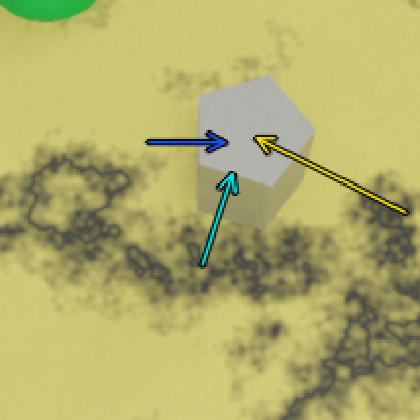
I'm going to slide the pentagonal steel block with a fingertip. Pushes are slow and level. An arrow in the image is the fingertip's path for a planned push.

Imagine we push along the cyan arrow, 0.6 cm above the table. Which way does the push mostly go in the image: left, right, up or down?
up

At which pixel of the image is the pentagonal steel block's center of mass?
(247, 155)

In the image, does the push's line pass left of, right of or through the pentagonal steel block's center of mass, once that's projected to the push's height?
Left of it

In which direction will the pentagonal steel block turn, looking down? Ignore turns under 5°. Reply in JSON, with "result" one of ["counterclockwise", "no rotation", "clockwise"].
{"result": "clockwise"}
